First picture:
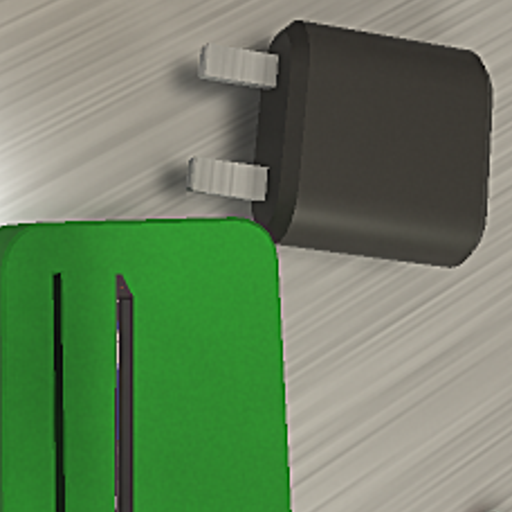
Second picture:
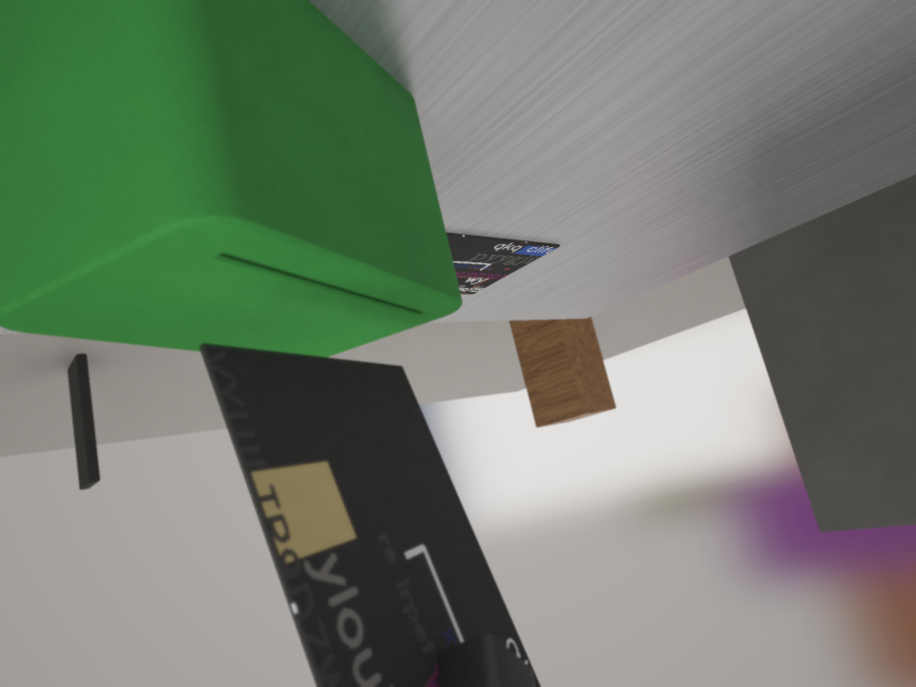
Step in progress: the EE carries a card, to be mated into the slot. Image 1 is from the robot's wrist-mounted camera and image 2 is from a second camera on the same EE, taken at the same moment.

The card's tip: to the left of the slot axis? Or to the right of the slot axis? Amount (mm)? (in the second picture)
Left, 5.3 mm

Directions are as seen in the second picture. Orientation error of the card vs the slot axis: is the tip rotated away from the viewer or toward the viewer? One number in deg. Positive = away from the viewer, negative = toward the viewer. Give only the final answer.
5.2

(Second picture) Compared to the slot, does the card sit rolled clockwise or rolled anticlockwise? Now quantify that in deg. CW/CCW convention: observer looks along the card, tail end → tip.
Clockwise, 1.8 degrees

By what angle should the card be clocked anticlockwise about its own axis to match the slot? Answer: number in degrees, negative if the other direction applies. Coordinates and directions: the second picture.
1.8

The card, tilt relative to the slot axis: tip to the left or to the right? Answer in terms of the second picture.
Left

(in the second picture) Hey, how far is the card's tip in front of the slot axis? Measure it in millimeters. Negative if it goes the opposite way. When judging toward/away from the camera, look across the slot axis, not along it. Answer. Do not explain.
-3.7

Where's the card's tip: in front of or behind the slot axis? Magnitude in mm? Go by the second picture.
Behind, 3.7 mm
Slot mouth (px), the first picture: (60, 467)
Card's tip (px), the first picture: (118, 477)
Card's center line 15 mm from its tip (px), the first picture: (118, 501)
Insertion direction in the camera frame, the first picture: [-0.21, 0.18, 0.96]
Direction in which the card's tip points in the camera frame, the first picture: [-0.01, 0.21, 0.98]
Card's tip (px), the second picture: (323, 357)
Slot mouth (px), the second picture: (344, 292)
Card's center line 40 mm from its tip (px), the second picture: (418, 593)
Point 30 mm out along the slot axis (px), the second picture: (380, 473)
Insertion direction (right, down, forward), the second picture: [-0.22, -0.95, 0.20]
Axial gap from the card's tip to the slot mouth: 9.3 mm
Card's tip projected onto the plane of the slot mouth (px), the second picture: (313, 304)
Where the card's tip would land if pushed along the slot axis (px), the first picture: (104, 463)

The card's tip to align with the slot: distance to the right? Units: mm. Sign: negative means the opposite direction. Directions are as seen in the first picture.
-6.5

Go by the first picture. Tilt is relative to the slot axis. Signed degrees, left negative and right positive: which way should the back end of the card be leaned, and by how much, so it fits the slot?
+11.6°
